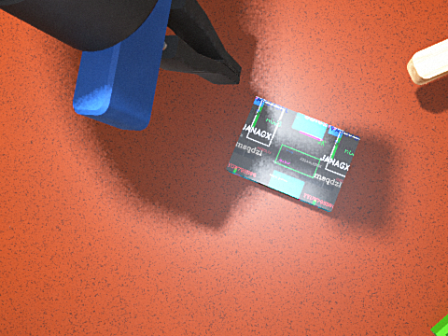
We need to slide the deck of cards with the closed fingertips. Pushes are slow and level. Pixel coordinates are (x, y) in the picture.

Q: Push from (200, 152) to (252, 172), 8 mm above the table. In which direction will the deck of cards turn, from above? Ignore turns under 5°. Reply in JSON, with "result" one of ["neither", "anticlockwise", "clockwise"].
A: {"result": "anticlockwise"}
